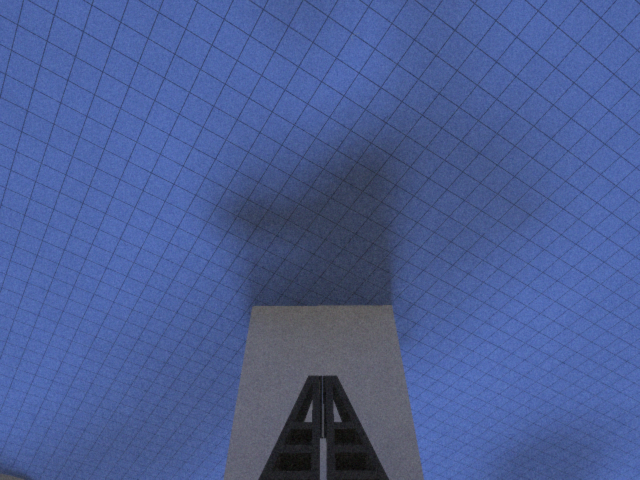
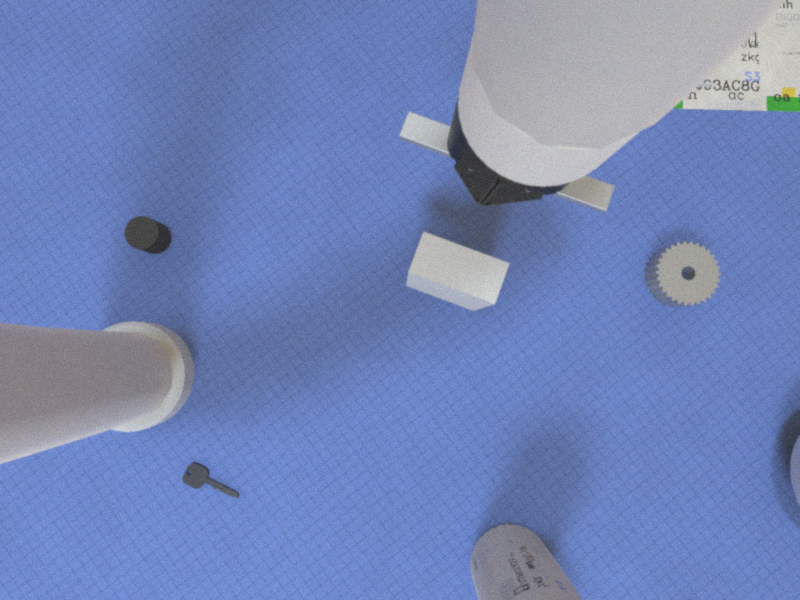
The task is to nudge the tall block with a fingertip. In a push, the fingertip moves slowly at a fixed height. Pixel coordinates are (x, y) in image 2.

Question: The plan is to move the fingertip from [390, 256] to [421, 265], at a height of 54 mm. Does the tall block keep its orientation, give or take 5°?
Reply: Yes.
